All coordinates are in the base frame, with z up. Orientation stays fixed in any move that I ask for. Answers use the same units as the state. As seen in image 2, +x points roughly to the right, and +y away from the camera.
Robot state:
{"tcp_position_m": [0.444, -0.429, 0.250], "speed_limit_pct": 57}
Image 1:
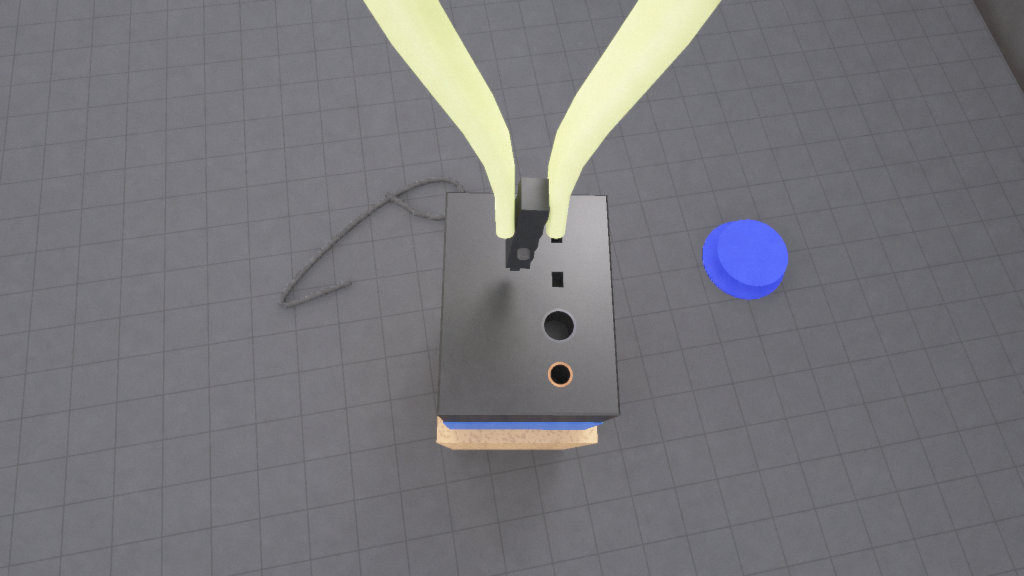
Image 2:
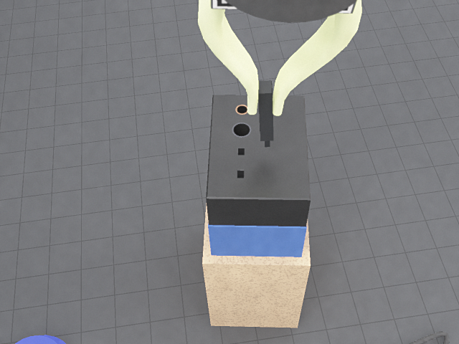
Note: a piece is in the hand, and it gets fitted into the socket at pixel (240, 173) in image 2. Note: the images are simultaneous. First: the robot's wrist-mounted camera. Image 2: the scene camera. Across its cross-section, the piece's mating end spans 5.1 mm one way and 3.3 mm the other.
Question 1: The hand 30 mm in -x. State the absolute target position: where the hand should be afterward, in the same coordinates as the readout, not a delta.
[0.414, -0.429, 0.250]
